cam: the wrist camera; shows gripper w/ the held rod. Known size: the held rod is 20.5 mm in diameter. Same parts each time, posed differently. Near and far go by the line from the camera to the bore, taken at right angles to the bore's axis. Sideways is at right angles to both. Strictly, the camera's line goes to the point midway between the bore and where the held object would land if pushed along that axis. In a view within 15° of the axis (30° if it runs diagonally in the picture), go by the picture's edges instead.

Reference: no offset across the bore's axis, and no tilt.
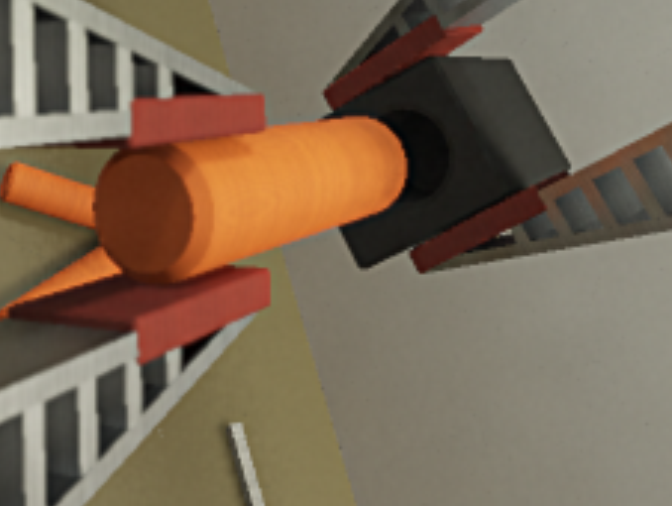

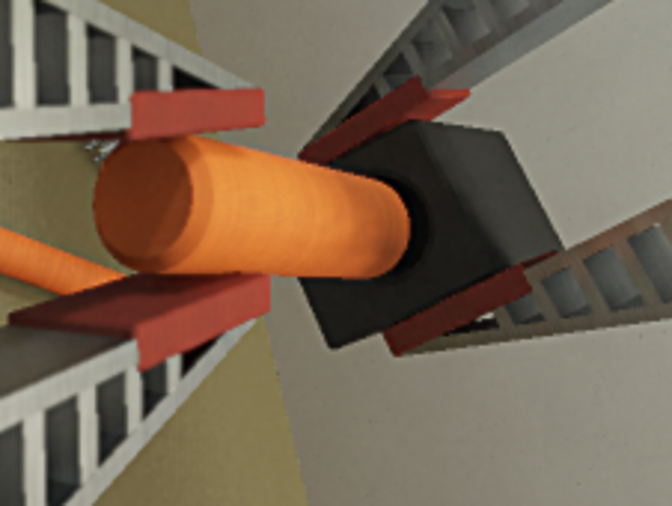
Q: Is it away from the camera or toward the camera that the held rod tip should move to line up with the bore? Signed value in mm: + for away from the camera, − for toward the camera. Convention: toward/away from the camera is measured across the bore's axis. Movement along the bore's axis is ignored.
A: 0
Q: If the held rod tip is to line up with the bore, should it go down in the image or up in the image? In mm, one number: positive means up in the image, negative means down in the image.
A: 0
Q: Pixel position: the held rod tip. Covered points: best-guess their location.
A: (365, 228)
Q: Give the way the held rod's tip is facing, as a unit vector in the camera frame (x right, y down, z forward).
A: [0.49, 0.18, 0.85]
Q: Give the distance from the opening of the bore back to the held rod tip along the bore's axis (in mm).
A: 6 mm

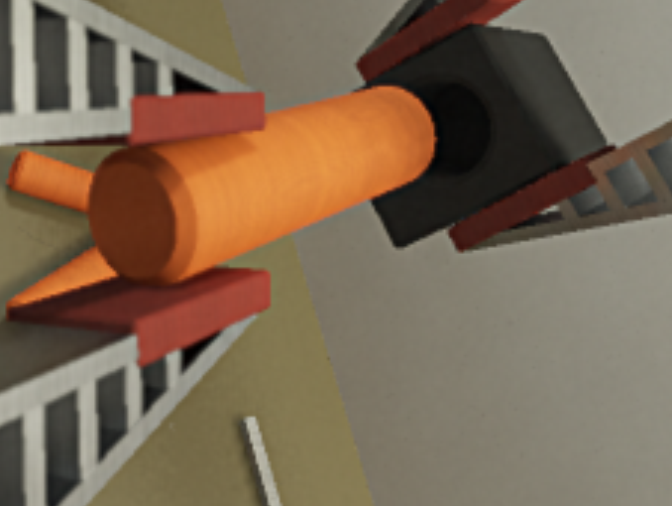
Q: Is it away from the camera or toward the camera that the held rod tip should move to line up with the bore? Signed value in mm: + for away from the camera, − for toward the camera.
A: -4
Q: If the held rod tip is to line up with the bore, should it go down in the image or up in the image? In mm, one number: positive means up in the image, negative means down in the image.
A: -1
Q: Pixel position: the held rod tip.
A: (392, 134)
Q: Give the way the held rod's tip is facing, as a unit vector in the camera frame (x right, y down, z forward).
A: [0.58, -0.10, 0.81]
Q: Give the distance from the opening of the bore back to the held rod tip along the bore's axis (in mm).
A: 19 mm

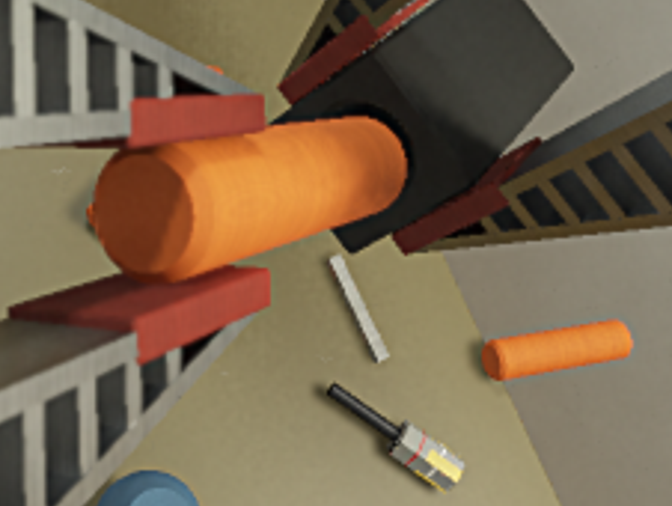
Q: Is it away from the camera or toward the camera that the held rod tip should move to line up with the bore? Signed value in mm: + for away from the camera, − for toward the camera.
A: 6
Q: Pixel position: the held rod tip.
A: (362, 165)
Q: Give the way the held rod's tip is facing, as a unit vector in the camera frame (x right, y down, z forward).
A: [0.48, 0.00, 0.87]
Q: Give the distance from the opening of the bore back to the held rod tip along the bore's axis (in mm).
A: 12 mm

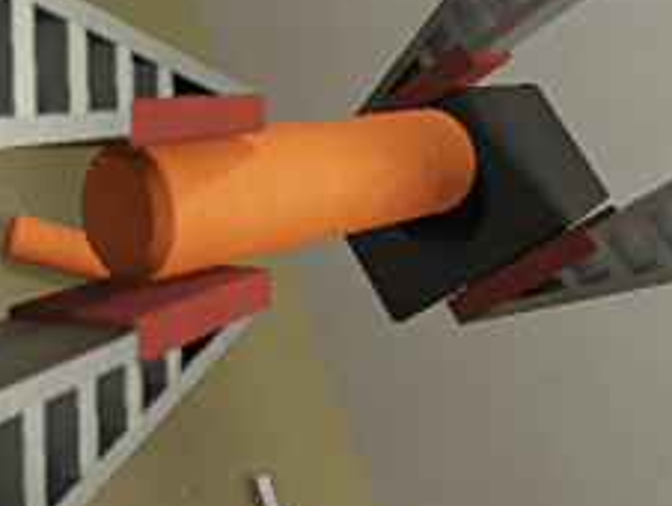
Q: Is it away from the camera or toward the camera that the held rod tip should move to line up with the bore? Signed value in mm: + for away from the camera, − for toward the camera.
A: 7
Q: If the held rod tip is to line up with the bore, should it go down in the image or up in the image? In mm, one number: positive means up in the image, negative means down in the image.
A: -8
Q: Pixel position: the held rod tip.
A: (435, 159)
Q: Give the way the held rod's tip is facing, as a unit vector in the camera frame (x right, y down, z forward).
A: [0.69, -0.03, 0.72]
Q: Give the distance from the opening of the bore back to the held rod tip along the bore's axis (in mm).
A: 12 mm

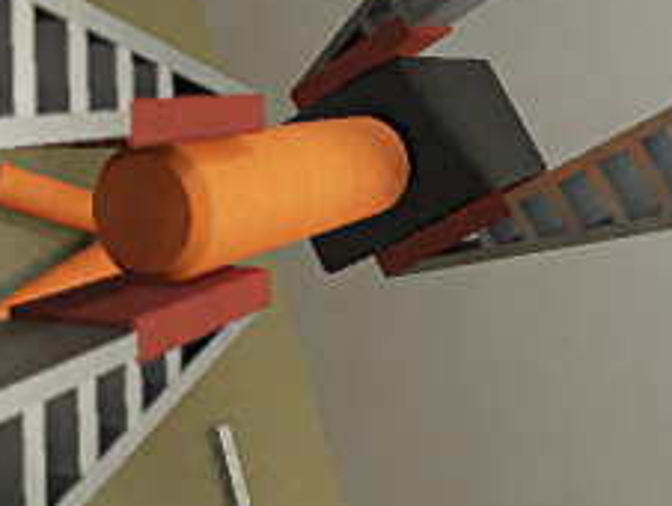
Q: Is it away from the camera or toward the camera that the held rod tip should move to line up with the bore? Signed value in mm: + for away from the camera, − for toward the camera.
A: 6
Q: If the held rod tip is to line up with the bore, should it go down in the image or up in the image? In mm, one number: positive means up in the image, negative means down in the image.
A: 1
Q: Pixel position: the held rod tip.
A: (365, 165)
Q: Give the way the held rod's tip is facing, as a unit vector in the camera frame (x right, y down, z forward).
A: [0.49, 0.00, 0.87]
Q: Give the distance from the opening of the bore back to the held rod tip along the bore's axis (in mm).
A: 17 mm

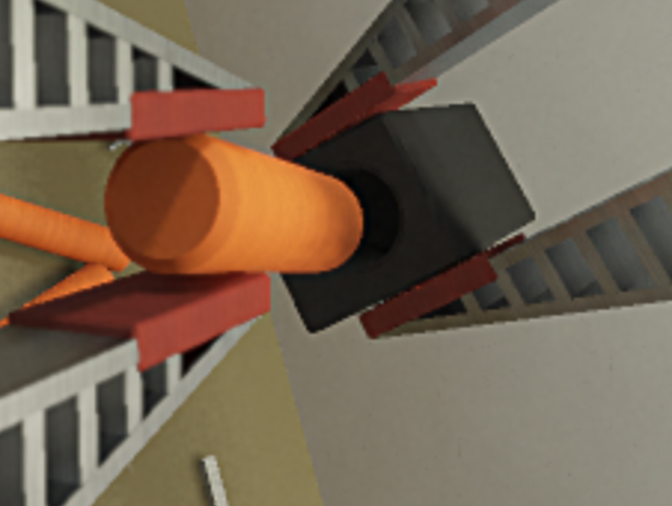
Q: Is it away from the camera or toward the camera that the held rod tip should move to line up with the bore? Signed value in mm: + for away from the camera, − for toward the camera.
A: -3
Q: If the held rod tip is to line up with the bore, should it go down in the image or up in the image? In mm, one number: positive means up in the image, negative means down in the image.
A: -1
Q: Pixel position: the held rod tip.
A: (317, 223)
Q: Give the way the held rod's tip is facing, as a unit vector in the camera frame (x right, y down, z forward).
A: [0.34, 0.18, 0.92]
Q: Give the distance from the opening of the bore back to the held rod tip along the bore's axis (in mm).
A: 11 mm

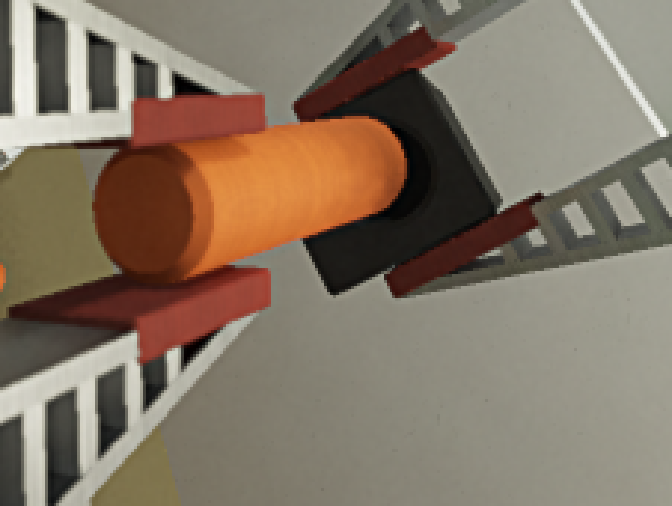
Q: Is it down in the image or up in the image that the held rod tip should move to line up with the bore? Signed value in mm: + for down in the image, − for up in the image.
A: 2
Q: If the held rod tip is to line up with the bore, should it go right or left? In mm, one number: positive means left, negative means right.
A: -2
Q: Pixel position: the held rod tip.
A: (362, 165)
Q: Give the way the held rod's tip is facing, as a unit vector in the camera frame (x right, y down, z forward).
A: [0.48, 0.00, 0.87]
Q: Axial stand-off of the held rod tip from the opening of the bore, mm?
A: Hard to tell from nearly end-on: probably 5 to 28 mm. A look from the side would help.
